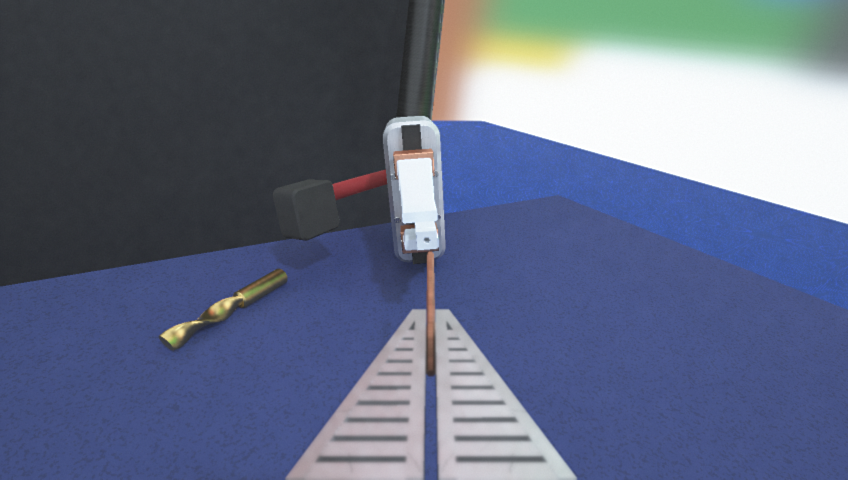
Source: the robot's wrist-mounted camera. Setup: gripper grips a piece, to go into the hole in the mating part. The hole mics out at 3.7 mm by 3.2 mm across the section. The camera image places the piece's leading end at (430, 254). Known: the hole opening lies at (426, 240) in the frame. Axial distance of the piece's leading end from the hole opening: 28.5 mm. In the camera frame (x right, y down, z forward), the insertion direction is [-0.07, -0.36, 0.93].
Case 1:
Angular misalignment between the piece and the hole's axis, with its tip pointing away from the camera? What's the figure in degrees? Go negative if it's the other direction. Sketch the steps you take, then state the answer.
If it were straight, the piece would be seen about 23° from end-on
It's seen about 27° from end-on
Its tail end leans 27 - 23 = 4° away from the camera, so its tip points toward the camera
Answer: -4

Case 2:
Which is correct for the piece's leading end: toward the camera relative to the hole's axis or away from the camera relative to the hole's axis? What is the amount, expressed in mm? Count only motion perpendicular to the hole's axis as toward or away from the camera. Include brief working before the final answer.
Tip at (430, 254), hole at (426, 240)
Gap along the axis ≈ 28.5 mm
Pushed straight in, it lands at (426, 233)
Its miss has a component of 6.7 px toward the camera
Scale that way ≈ 1.71 px/mm
Offset = 6.7 / 1.71 = 3.9 mm
Answer: toward, 3.9 mm

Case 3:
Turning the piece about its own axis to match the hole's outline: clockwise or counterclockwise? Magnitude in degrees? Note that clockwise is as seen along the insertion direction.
Can't tell exactly from this view: somewhere between 25° clockwise and 18° counterclockwise. A closer look or another angle would help.

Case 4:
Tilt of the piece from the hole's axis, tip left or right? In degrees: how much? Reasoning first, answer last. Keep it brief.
Tip at (430, 254)
50 mm back along its center line: (430, 316)
If it were straight, that would be at (440, 307)
The difference has a component of 11.1 px left
At about 2.75 px/mm, that's 11.1 / 2.75 = 4.0 mm
Its tail end leans asin(4.0 / 50) = 5° that way, so its tip points right
Answer: right, 5°
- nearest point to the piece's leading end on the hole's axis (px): (430, 261)
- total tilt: 6°
